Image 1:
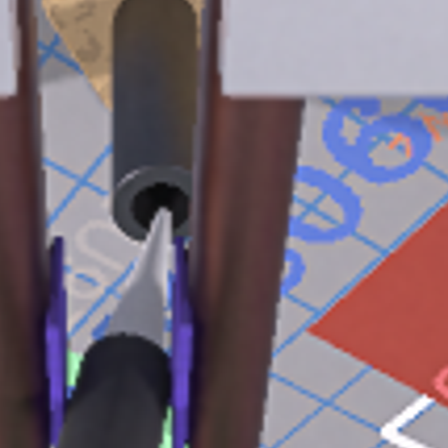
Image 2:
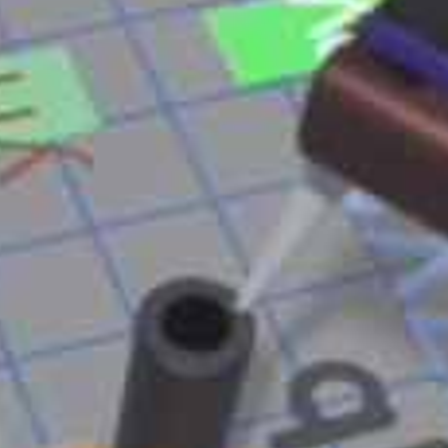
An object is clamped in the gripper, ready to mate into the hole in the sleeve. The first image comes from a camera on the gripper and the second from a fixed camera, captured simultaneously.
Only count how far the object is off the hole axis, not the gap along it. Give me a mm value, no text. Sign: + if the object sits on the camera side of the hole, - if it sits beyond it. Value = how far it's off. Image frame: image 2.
2.3
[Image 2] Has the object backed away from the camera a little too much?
No
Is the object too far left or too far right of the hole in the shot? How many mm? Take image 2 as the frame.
Right, 5.2 mm
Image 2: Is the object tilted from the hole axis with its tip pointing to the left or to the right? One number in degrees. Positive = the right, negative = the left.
-13.2
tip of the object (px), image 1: (163, 214)
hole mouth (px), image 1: (161, 208)
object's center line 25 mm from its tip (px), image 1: (144, 296)
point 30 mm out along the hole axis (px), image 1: (165, 336)
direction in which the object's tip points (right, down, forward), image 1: [0.13, -0.61, 0.78]
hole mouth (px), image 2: (196, 323)
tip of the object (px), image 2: (241, 305)
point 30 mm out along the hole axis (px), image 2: (228, 176)
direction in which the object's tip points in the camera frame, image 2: [-0.25, 0.51, 0.82]
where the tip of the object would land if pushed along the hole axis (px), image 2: (231, 345)
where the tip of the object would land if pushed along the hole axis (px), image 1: (162, 178)
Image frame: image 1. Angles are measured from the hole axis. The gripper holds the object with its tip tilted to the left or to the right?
The tip is tilted to the right.
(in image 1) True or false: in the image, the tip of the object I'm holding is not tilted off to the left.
True
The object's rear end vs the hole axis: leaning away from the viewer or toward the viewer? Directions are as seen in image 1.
toward
